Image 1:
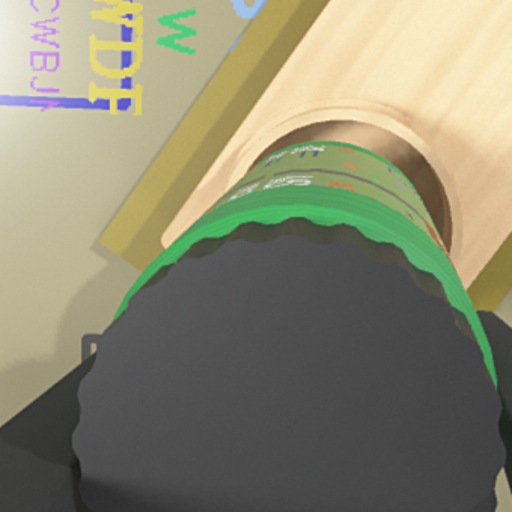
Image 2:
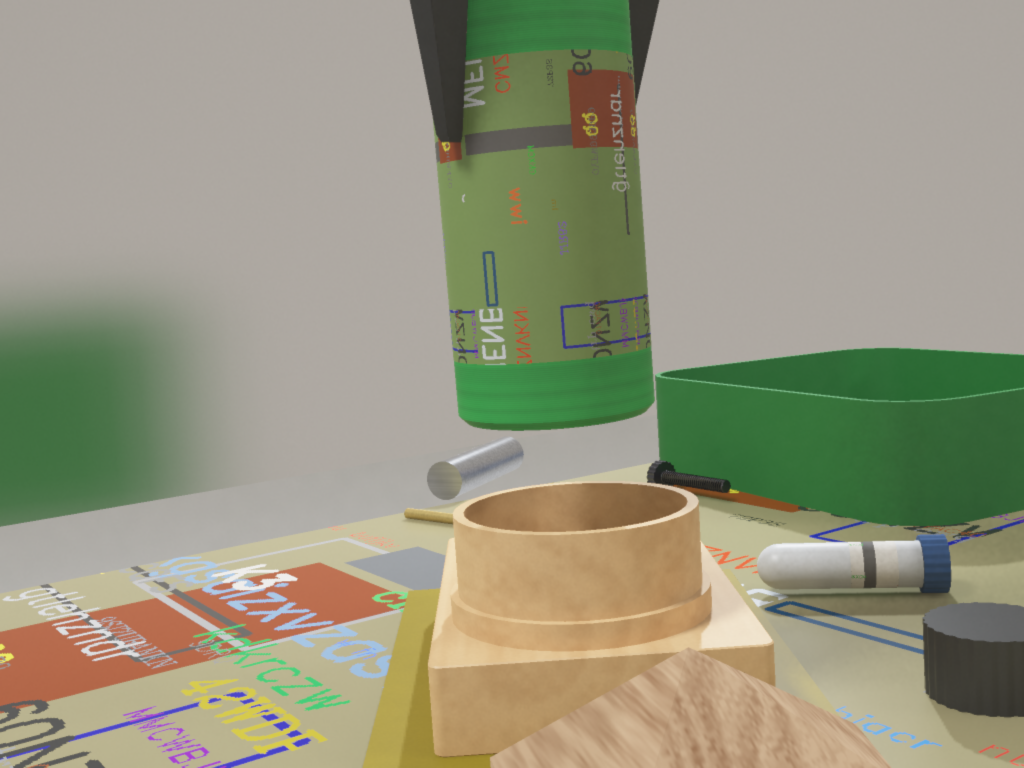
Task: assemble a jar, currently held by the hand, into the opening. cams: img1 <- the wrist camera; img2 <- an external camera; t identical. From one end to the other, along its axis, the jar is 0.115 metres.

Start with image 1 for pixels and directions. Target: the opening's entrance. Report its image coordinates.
[340, 231]
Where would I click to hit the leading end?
[324, 246]
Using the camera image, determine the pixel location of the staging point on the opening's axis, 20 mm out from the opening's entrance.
[340, 246]
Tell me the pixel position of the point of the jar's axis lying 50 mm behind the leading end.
[314, 299]
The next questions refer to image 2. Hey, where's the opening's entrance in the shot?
[574, 505]
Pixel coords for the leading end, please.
[556, 415]
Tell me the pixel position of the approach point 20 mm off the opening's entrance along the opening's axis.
[570, 425]
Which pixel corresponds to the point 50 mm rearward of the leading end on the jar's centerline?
[541, 207]
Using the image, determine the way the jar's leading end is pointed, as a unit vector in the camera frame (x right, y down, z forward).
[0.08, 0.99, 0.12]
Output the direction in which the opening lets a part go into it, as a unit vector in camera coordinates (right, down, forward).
[0.07, 0.99, 0.11]
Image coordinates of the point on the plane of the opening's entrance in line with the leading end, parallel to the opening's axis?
[562, 507]
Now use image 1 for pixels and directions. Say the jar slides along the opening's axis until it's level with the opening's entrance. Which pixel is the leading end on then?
[326, 229]
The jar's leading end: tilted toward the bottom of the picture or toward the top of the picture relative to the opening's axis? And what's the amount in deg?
0°
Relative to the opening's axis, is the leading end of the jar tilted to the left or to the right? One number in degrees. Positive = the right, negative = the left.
1
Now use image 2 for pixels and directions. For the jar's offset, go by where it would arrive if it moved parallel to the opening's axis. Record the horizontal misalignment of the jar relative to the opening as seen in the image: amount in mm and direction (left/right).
3.0 mm left
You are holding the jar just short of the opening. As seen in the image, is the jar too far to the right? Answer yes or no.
No
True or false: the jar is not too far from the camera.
True
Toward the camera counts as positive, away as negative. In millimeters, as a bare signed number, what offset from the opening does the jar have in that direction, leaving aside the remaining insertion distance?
1.8
